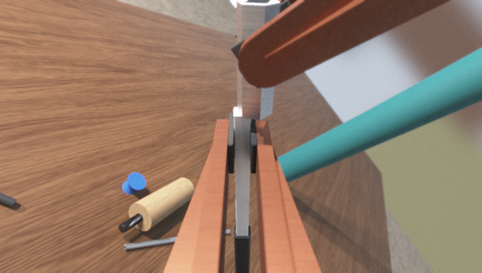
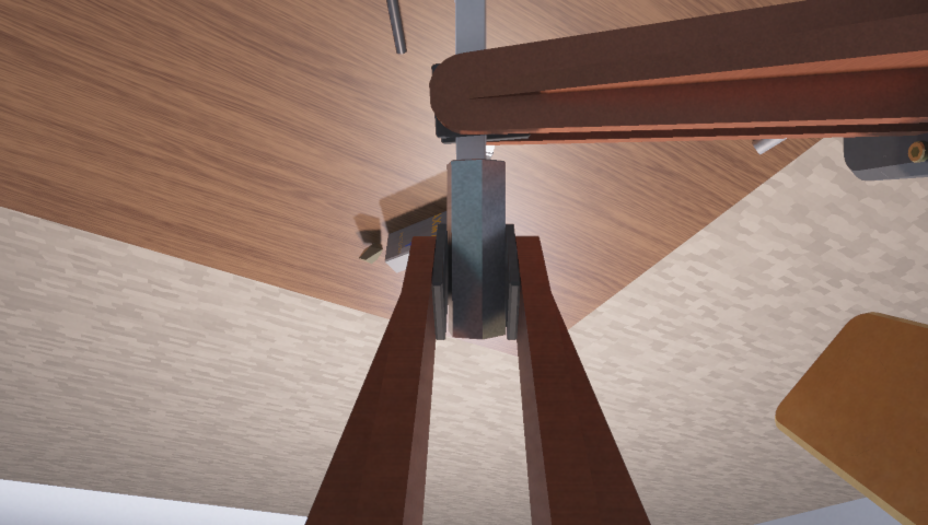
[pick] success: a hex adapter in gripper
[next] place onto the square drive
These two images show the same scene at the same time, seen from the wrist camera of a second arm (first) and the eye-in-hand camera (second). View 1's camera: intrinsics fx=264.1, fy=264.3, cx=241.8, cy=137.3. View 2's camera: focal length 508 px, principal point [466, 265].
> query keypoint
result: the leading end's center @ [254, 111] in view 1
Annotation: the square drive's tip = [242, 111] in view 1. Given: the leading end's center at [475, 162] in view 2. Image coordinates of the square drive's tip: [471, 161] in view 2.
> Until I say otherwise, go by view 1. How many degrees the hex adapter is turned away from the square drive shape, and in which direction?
15° clockwise
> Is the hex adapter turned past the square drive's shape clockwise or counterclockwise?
clockwise
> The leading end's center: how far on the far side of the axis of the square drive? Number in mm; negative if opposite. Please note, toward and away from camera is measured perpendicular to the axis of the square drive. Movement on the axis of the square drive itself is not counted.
-1.0
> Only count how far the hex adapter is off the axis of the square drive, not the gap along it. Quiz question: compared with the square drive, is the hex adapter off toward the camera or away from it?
Toward it
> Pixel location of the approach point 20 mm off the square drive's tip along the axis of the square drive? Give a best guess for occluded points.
[242, 59]
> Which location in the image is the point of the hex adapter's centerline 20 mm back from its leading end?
[256, 58]
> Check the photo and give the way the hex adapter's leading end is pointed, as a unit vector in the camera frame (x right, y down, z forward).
[0.00, 0.81, 0.58]
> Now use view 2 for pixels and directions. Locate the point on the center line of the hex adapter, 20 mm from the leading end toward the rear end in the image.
[475, 256]
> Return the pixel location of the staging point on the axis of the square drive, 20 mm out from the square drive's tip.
[472, 251]
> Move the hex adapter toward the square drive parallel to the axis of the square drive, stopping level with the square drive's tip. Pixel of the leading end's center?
[475, 158]
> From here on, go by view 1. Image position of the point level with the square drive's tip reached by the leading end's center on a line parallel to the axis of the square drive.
[254, 113]
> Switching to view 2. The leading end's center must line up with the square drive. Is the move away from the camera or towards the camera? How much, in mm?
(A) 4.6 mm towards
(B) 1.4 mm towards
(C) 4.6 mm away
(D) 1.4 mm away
C
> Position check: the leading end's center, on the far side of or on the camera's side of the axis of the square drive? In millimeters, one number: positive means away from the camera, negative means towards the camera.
-4.6
